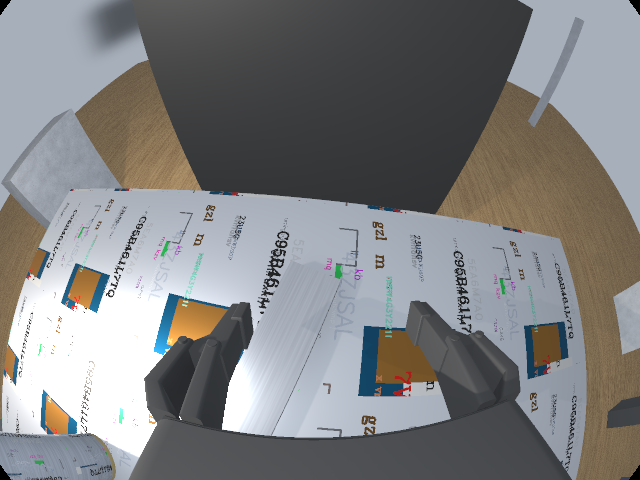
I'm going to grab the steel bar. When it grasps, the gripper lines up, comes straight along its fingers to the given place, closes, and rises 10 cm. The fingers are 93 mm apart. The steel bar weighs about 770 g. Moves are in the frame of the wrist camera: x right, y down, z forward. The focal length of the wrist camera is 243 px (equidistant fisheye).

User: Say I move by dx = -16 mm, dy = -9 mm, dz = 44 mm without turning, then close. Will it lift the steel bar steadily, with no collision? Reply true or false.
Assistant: false

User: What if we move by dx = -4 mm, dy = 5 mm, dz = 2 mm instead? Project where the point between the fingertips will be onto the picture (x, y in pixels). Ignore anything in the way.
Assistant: (324, 326)

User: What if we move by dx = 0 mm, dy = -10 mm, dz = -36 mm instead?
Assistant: (335, 324)

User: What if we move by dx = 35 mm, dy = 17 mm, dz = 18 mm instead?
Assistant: (380, 332)

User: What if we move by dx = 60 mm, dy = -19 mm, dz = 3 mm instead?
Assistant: (428, 284)
